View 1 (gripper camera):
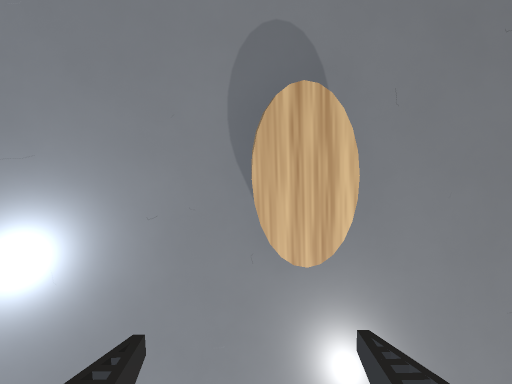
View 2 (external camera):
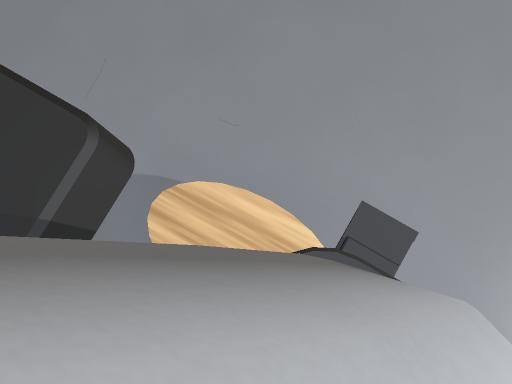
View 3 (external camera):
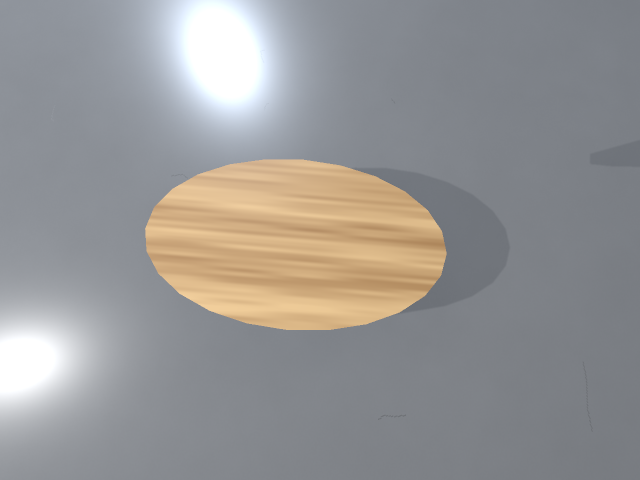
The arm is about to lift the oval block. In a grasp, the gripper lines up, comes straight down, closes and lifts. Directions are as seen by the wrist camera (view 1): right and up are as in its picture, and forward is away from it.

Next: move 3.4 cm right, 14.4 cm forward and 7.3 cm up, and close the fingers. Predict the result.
It's held firmly, and lifts cleanly.
